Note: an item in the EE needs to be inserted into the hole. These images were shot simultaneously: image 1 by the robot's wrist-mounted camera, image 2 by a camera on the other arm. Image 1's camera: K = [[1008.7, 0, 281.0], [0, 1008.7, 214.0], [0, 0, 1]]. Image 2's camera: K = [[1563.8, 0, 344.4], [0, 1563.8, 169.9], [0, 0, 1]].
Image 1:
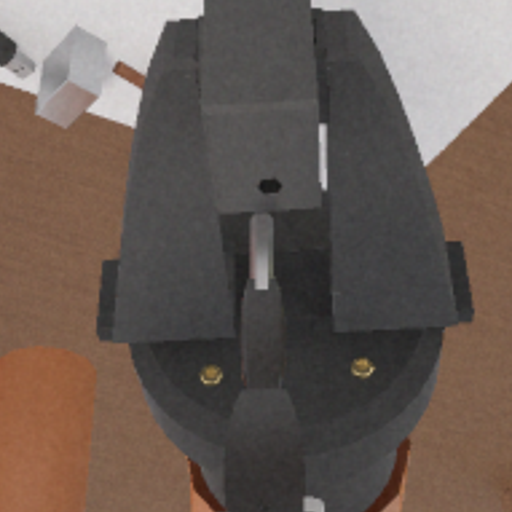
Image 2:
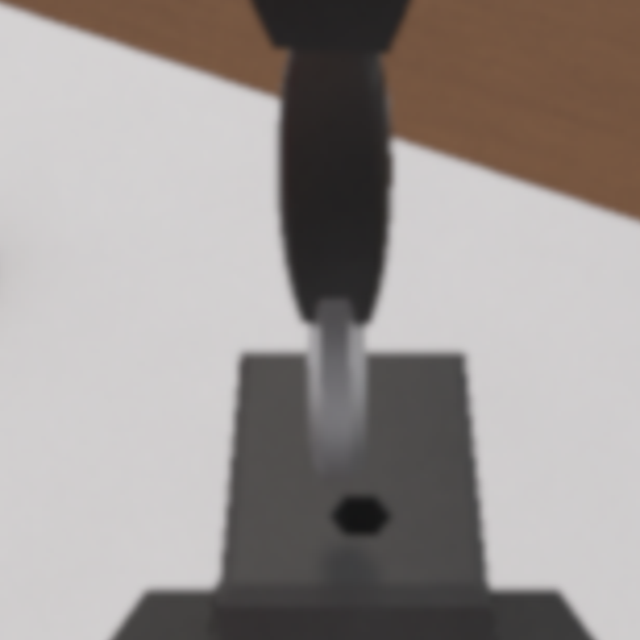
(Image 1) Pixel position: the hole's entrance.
(269, 186)
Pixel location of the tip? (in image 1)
(261, 218)
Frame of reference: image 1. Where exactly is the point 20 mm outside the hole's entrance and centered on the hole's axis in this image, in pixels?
(272, 286)
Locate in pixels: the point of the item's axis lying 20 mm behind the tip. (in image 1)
(262, 323)
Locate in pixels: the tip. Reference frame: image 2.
(338, 463)
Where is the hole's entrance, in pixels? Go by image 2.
(360, 515)
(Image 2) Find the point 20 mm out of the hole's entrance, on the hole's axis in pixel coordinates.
(362, 282)
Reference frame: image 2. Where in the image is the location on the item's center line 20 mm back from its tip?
(335, 217)
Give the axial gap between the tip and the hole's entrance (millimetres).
5.8
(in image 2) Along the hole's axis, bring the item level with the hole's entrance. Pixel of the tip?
(338, 525)
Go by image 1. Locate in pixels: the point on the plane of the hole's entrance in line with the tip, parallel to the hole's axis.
(261, 191)
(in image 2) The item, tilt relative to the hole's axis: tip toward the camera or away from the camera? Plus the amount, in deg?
1° away
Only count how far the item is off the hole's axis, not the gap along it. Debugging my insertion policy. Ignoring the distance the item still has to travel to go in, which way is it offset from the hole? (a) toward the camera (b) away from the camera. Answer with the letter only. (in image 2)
a
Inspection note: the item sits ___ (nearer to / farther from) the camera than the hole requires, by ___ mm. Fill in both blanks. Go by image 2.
Nearer to, 1.0 mm
